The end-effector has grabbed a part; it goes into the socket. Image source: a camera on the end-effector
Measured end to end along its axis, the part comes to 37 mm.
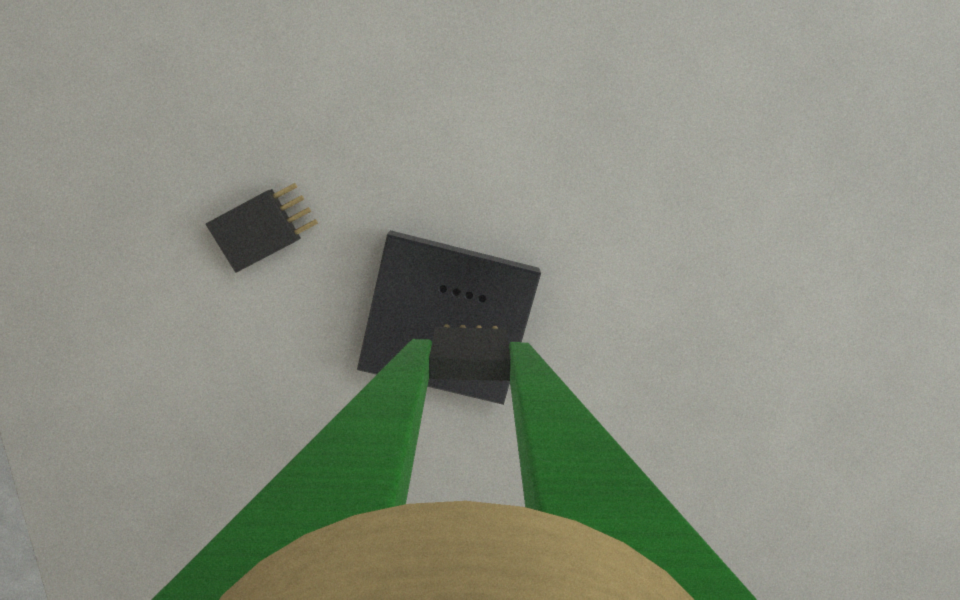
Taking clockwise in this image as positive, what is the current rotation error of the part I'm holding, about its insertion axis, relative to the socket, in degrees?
-13°
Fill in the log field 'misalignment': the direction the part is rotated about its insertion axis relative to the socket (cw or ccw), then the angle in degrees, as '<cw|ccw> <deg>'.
ccw 13
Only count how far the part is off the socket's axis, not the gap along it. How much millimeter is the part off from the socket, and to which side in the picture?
3.5 mm to the right
